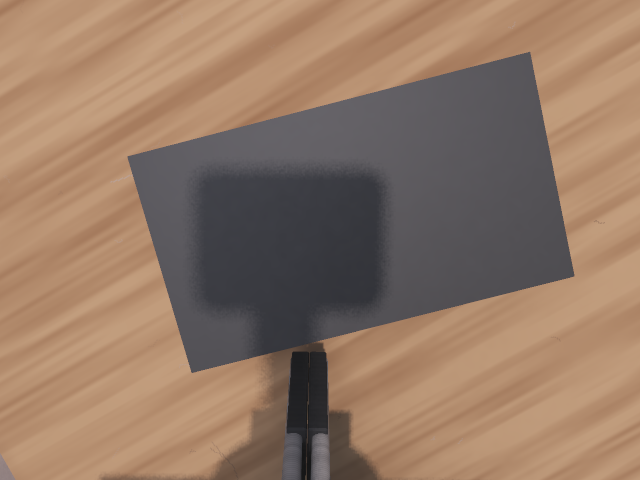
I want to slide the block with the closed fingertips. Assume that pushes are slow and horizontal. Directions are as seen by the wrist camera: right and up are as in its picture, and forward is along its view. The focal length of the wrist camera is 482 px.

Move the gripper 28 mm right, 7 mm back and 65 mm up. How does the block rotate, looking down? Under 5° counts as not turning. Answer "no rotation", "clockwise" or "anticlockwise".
anticlockwise
